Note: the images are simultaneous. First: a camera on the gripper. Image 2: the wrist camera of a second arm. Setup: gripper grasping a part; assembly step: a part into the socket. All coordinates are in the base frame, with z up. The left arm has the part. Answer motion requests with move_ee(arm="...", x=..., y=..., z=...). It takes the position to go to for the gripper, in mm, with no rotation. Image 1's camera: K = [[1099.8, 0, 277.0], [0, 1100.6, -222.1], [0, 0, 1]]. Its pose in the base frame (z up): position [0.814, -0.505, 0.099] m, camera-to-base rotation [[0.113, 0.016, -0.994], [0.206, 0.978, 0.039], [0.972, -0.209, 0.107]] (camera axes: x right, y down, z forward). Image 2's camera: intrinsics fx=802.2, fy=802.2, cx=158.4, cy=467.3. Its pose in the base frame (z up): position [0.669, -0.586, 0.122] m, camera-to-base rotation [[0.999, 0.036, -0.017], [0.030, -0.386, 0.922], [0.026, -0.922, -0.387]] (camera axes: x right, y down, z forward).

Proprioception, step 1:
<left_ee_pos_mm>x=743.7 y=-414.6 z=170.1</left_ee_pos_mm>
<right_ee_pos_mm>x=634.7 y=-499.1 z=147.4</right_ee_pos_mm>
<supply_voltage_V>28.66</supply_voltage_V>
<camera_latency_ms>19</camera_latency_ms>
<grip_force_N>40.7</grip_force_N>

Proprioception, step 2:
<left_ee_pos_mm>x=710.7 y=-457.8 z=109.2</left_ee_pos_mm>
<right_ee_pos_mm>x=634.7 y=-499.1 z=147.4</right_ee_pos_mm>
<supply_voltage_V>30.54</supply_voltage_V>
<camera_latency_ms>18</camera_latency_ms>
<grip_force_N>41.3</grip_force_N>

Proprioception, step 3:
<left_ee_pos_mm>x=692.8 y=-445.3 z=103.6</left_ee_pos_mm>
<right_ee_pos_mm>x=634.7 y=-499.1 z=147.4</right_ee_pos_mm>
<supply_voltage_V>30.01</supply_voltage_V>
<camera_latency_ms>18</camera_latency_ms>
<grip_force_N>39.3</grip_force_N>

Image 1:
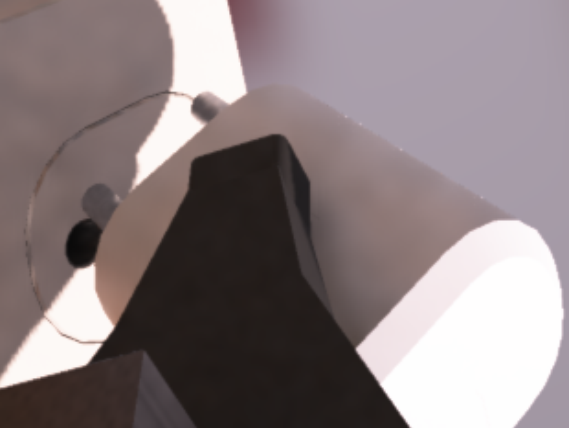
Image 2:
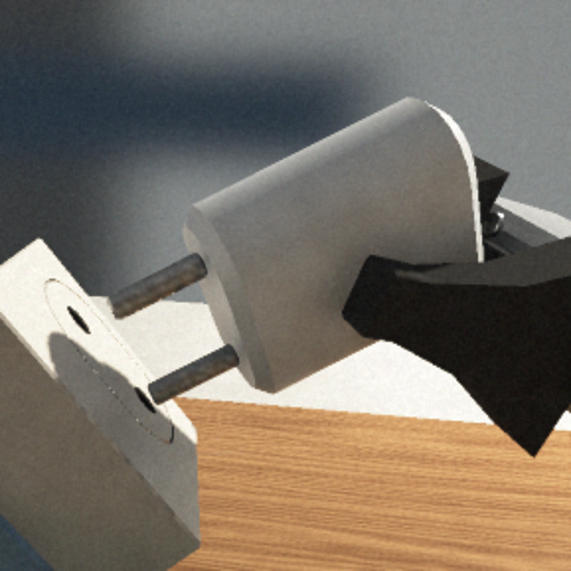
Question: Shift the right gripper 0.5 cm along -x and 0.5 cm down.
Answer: move_ee(arm="right", x=629.7, y=-499.1, z=142.4)
